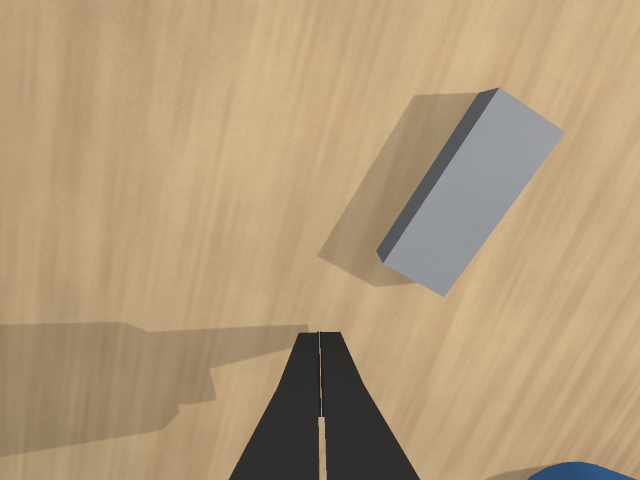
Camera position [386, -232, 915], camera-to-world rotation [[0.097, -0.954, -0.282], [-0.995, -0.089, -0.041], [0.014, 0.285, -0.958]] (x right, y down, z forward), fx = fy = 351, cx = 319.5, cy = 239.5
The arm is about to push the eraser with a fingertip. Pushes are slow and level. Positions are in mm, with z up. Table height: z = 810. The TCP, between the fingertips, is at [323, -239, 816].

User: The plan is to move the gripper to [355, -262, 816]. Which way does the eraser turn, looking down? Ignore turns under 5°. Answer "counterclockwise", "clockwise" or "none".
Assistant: none
